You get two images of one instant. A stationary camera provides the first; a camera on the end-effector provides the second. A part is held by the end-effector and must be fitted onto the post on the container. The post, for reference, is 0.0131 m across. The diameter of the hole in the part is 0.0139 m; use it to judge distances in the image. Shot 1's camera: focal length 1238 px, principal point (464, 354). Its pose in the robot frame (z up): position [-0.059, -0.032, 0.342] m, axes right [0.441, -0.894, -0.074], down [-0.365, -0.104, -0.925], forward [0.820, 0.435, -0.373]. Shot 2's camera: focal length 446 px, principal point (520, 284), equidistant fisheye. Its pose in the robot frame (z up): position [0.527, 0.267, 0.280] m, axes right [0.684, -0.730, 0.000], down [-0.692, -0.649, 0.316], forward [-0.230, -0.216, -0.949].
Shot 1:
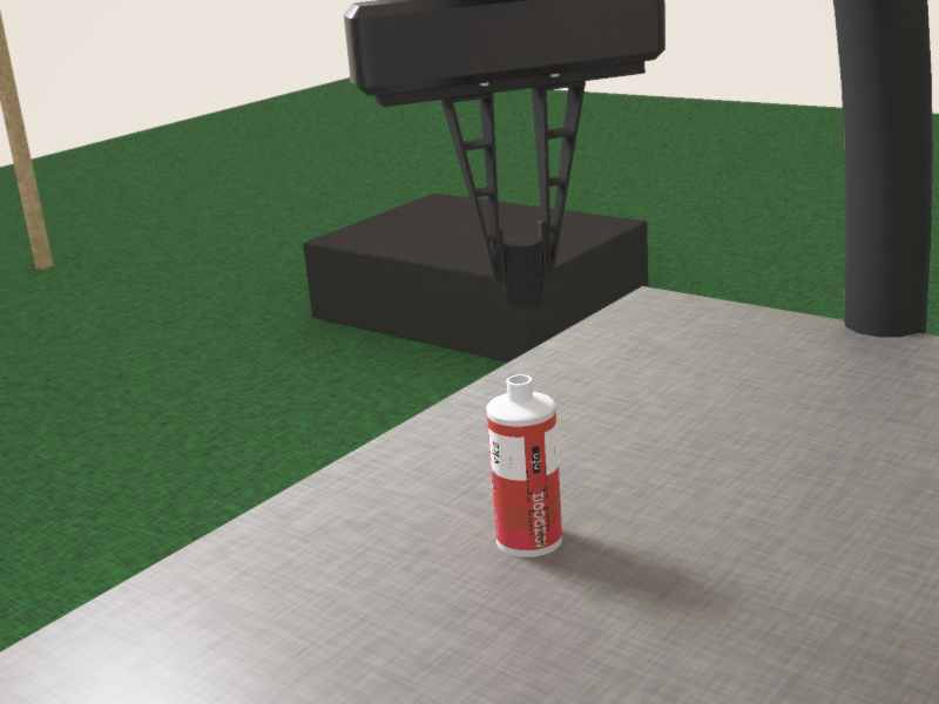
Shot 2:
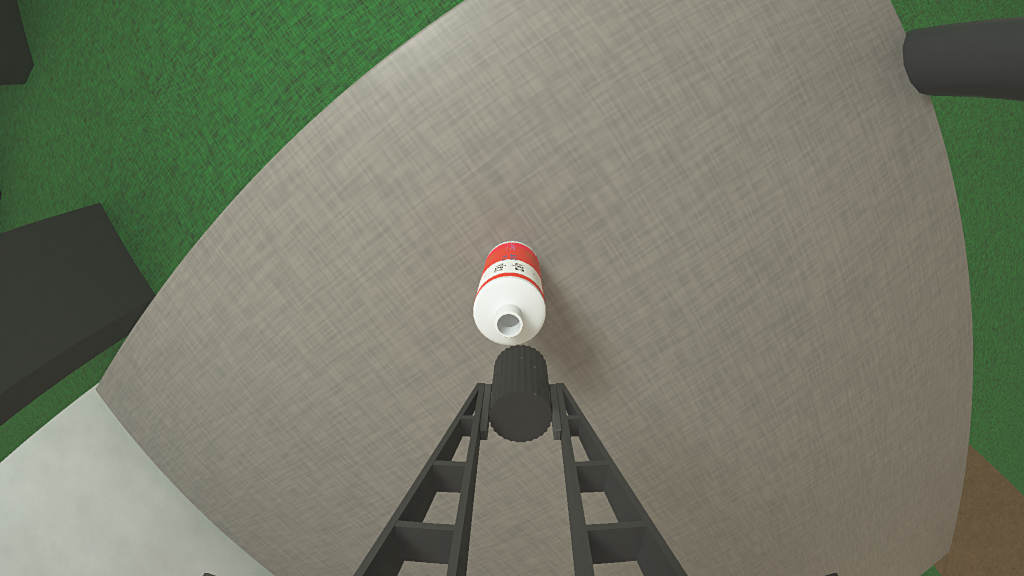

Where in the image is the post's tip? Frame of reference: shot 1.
(519, 379)
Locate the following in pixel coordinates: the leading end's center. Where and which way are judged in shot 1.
(524, 302)
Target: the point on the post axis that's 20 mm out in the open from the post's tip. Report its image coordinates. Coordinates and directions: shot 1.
(517, 343)
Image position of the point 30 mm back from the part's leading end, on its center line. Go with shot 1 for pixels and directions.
(521, 244)
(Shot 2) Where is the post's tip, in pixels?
(508, 324)
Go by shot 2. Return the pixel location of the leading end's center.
(520, 368)
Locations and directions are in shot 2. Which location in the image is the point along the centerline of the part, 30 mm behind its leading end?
(520, 414)
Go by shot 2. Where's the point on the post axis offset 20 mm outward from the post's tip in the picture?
(507, 344)
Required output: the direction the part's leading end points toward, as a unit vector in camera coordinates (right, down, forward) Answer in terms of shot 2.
[0.00, -0.32, 0.95]
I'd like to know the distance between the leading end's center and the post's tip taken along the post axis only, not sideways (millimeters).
41 mm
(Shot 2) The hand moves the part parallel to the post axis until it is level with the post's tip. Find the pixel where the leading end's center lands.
(520, 324)
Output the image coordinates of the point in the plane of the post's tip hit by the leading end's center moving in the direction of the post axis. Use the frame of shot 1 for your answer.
(529, 377)
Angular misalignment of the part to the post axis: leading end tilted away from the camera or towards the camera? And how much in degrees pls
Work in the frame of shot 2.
0 degrees
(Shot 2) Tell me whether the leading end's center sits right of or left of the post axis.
right
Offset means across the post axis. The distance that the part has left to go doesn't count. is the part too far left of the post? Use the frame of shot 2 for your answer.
no
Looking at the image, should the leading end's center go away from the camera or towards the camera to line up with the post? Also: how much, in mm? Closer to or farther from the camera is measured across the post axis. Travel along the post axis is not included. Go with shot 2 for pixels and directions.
0 mm
